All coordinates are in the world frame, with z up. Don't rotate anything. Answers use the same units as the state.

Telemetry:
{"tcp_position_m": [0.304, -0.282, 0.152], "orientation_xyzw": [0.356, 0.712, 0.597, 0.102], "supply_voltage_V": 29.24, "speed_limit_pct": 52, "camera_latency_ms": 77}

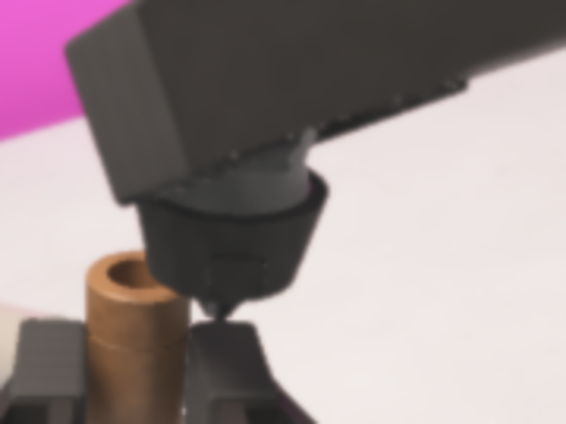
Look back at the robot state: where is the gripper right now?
[0.304, -0.282, 0.152]
